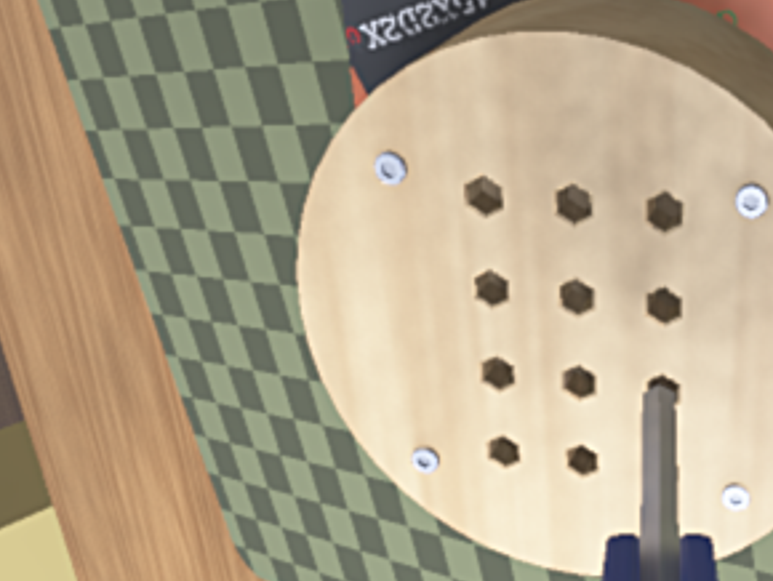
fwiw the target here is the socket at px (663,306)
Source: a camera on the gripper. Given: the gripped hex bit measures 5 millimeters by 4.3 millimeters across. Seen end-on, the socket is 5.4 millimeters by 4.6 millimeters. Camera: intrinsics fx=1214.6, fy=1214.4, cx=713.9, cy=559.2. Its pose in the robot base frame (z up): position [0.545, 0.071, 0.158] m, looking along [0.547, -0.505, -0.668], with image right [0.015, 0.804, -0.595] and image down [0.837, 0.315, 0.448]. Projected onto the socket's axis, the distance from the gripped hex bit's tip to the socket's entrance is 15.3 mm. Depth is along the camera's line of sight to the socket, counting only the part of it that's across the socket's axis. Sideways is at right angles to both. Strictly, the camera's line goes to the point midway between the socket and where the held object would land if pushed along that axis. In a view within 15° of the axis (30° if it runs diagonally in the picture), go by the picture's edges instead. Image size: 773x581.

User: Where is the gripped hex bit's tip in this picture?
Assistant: (659, 400)
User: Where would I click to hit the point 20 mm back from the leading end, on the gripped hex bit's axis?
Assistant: (659, 498)
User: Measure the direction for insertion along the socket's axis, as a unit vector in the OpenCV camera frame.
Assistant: [0.17, -0.56, 0.81]
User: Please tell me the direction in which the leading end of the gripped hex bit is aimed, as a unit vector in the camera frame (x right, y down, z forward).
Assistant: [-0.04, -0.66, 0.75]
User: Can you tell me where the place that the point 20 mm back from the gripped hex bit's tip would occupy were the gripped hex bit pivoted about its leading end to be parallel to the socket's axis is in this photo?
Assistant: (623, 480)
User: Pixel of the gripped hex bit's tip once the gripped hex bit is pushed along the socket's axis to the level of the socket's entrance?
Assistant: (681, 349)
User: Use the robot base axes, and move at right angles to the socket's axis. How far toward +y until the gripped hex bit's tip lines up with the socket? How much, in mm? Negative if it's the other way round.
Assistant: -2.0
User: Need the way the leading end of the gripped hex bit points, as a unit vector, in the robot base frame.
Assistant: [-0.15, -0.62, -0.77]
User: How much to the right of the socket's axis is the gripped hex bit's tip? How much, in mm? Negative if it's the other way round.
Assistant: 4.7
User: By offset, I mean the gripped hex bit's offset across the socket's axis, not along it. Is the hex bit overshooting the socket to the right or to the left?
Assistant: right
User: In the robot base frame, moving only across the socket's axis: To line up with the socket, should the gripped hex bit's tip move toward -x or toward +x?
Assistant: -x
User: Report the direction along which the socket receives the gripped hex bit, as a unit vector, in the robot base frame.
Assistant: [-0.03, -0.45, -0.89]
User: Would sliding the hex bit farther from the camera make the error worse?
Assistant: Yes
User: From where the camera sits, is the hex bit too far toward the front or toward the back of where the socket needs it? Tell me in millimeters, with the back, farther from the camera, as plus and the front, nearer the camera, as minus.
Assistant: +4.5 mm
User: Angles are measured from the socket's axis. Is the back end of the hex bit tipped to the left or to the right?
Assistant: right
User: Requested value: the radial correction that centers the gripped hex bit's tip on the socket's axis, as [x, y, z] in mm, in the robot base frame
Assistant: [-6.1, -2.0, 1.2]
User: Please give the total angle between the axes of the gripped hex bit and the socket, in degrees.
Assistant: 13
